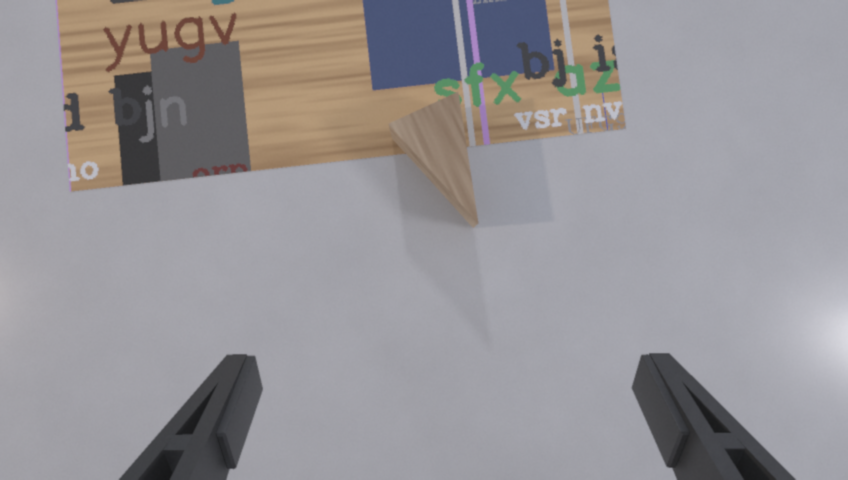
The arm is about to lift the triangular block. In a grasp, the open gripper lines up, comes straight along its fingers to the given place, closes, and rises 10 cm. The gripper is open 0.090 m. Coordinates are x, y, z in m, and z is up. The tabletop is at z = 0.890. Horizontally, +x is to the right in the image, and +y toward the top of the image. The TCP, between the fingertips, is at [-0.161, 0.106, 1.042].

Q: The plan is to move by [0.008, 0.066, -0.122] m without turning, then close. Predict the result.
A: It slips out of the fingers as they lift.

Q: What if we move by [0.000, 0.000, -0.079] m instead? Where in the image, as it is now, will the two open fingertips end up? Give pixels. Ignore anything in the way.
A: [323, 332] and [553, 331]

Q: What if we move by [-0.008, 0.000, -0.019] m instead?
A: [252, 358] and [577, 357]
